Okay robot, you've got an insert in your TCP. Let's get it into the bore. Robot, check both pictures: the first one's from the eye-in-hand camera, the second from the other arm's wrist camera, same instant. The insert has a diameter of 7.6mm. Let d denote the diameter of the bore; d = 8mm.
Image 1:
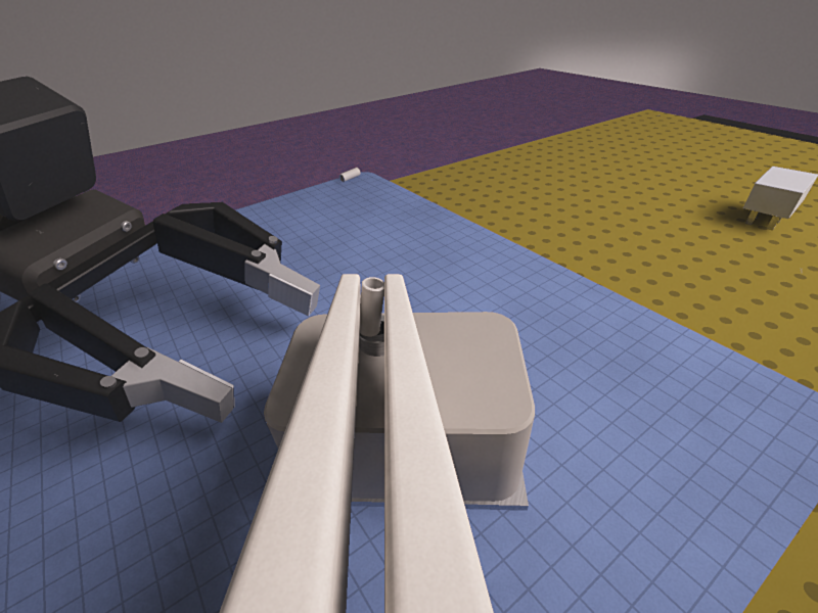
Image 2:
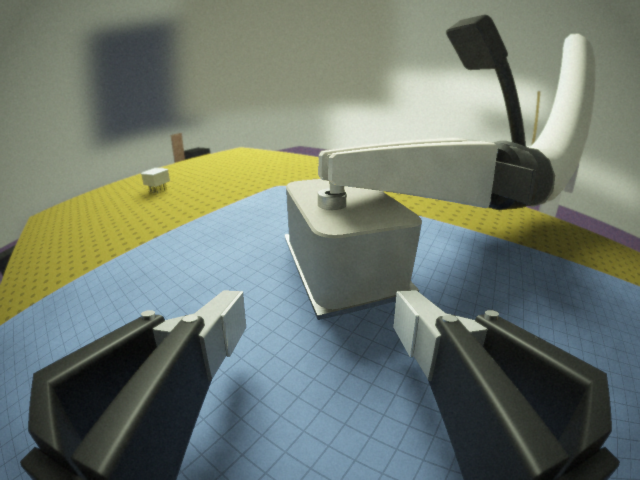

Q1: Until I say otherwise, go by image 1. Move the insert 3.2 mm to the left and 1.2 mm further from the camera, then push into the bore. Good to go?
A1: Not yet. That move goes the wrong way. Tilt the insert's top 11.6° to the left, pivoting on its lower end. Move the insert 3.2 mm to the right and 1.2 mm further from the camera. Then slide it straight in.
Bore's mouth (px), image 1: [377, 327]
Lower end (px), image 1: [368, 329]
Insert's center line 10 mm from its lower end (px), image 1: [371, 306]
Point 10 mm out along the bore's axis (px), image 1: [374, 305]
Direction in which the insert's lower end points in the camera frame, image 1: [-0.14, 0.76, 0.63]
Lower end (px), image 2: [337, 192]
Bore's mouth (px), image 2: [332, 192]
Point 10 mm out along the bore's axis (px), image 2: [332, 174]
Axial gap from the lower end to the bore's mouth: 0.9 mm
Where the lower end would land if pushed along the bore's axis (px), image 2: [337, 194]
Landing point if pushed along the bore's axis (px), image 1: [369, 331]
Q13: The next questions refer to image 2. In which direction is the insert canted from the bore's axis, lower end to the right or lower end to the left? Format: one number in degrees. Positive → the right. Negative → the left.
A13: 5.0
